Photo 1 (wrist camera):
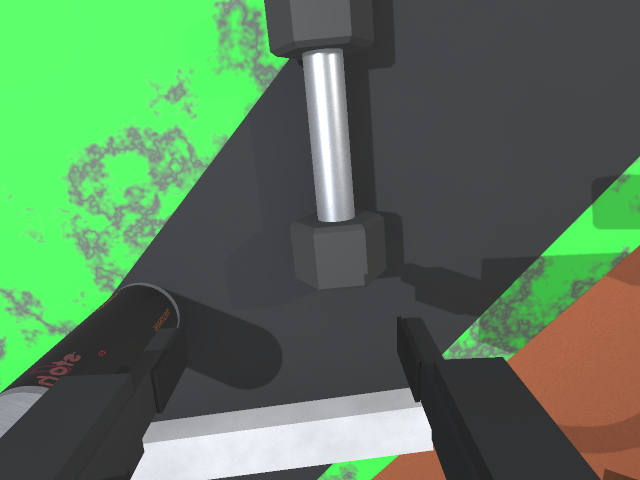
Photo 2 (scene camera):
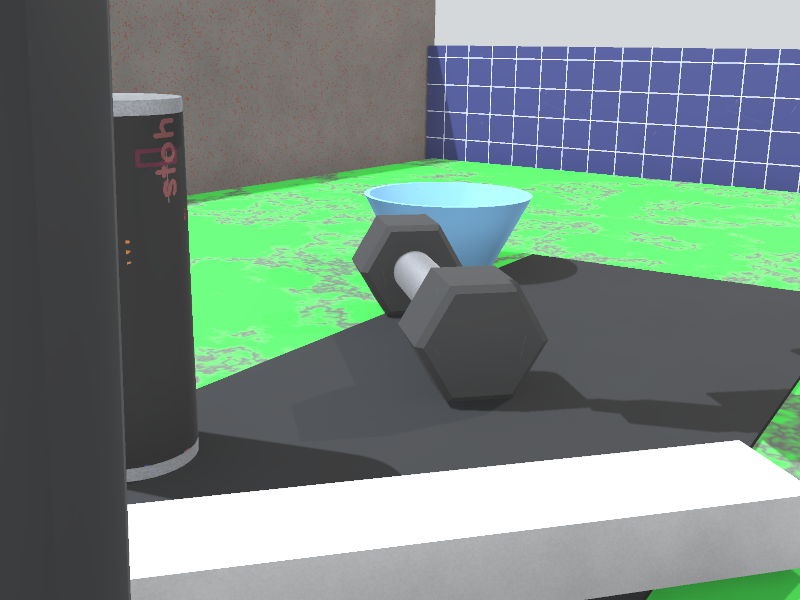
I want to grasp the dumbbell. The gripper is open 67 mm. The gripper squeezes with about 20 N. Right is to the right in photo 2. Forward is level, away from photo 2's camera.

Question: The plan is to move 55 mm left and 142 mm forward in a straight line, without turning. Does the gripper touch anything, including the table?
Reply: No.
